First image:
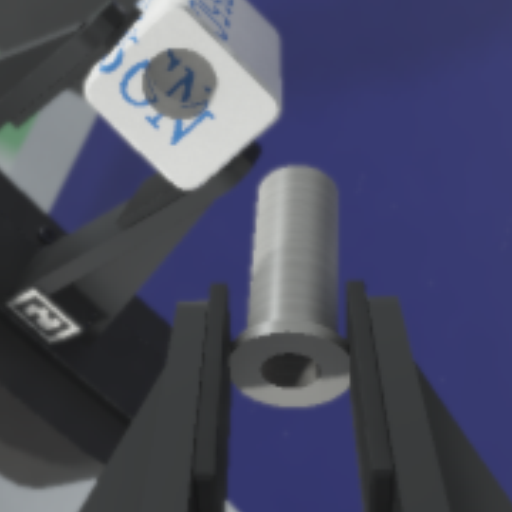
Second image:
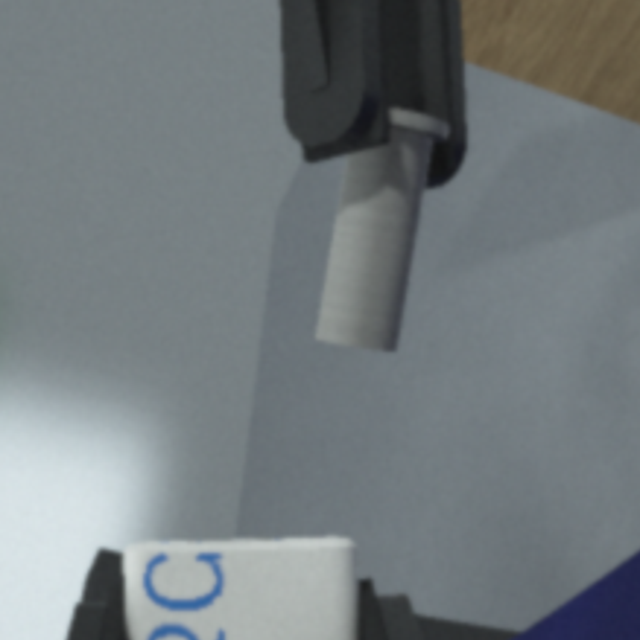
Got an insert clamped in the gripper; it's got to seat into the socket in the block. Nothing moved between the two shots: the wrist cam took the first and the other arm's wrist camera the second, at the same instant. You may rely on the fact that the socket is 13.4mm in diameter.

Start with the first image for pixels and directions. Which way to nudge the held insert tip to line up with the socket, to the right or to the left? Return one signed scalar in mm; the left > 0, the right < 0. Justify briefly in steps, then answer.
Tip at [298, 195], socket at [179, 84]
Gap along the axis ≈ 27.7 mm
Pushed straight in, it lands at [294, 129]
Its miss has a component of 119.4 px to the right
Scale that way ≈ 5.7 px/mm
Offset = 119.4 / 5.7 = 20.9 mm
Answer: 20.9
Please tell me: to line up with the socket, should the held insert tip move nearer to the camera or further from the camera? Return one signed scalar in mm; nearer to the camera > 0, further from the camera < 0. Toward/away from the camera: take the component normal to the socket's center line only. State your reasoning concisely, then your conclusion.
The first image: tip at [298, 195], socket at [179, 84]
The second image: tip at [356, 344], socket at [221, 541]
Let g be the gap along the axis, d the offset away from the first image's camera, and s the offset to the right in the first image
s ≈ 20.9 mm
In the first image it looks 11.5 mm out along the axis: 0.33 g + 0.93 d - 0.17 s = 11.5
In the second image it looks 27.8 mm out along the axis: 1.0 g - 0.01 d + 0.01 s = 27.8
Solving: g = 27.7 mm, d = 6.4 mm
Answer: 6.4
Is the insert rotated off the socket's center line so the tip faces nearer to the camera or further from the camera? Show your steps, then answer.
Tip at [298, 195]
30 mm back along its center line: [291, 350]
If it were straight, that would be at [304, 295]
The difference has a component of 61.9 px further from the camera
At about 6.57 px/mm, that's 61.9 / 6.57 = 9.4 mm
Its back end leans asin(9.4 / 30) = 18° that way, so its tip points nearer to the camera
Answer: nearer
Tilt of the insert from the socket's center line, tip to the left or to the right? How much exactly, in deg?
1 degree right
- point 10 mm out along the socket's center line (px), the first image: [174, 103]
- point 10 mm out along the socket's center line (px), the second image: [219, 467]
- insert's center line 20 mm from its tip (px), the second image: [379, 208]
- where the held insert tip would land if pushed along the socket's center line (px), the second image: [364, 535]
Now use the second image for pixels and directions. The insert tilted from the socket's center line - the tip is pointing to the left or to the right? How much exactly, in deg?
12 degrees left
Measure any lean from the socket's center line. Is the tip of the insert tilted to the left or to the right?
The tip is tilted to the left.
